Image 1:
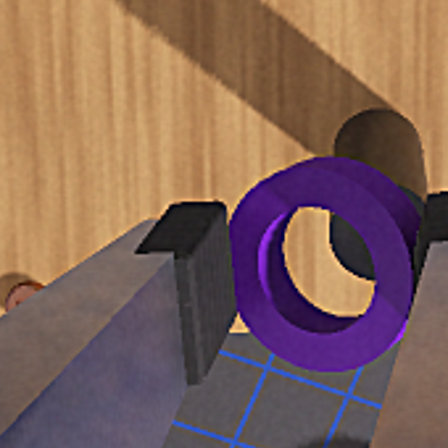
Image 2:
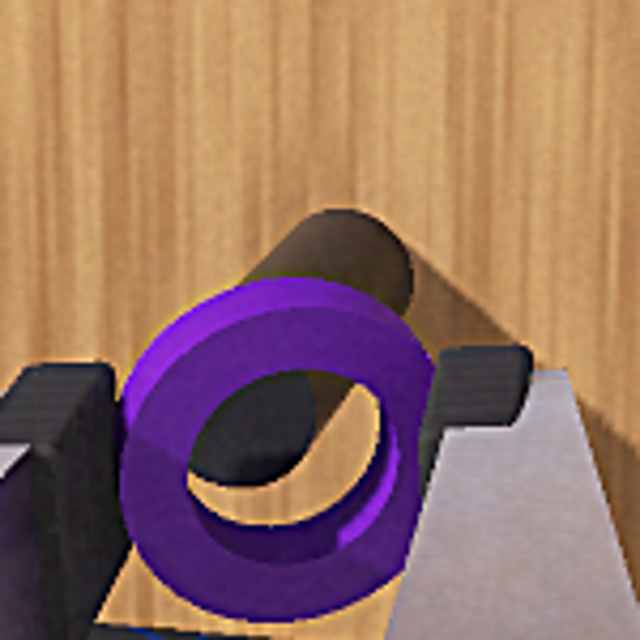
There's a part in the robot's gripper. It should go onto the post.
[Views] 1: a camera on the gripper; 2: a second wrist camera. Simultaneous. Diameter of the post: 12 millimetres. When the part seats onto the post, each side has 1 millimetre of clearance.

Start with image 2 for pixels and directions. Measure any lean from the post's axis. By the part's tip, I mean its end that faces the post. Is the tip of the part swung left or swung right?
It's swung left.
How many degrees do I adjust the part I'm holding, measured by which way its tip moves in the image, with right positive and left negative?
26°
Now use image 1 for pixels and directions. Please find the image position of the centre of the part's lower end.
x=339, y=255
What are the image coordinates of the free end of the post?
x=381, y=232
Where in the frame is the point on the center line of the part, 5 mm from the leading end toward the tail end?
x=318, y=269
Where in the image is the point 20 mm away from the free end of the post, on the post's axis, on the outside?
x=385, y=304
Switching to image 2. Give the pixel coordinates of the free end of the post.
x=234, y=409
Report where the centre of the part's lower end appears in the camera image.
x=278, y=432
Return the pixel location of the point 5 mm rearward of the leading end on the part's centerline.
x=292, y=463
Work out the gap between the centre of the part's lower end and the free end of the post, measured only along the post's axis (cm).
0.50 cm
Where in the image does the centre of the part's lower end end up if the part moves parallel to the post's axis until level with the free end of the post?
x=299, y=405
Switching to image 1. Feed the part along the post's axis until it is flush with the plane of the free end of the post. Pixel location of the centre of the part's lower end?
x=340, y=238
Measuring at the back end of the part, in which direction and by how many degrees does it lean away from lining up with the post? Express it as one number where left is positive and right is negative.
+26°
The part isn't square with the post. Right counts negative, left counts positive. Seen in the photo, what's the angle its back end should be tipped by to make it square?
-26°
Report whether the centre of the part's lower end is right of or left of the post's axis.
Left
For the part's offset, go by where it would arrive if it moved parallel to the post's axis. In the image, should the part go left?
No
